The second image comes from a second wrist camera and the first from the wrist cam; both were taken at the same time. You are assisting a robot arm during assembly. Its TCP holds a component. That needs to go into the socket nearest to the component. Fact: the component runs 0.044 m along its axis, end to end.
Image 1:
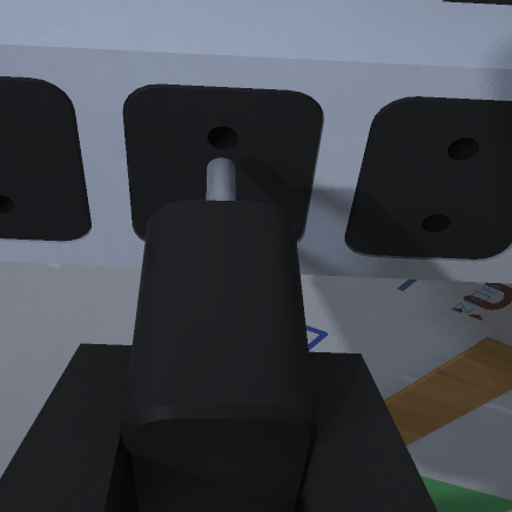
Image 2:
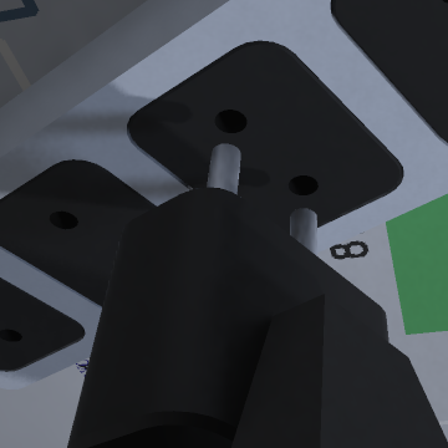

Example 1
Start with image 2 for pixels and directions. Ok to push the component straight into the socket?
Yes. It's lined up and straight, so slide it straight in.
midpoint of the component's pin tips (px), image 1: x=219, y=206
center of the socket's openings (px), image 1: x=220, y=177
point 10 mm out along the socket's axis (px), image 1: x=218, y=222
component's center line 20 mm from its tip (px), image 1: x=218, y=312
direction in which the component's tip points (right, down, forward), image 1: [-0.02, -0.61, 0.79]
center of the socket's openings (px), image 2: x=268, y=154
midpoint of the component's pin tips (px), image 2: x=266, y=184
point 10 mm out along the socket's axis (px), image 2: x=267, y=202
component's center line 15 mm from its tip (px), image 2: x=262, y=267
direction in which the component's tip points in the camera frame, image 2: [0.04, -0.64, 0.77]
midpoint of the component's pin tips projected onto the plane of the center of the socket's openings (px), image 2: x=267, y=154
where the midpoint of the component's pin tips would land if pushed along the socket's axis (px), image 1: x=221, y=178
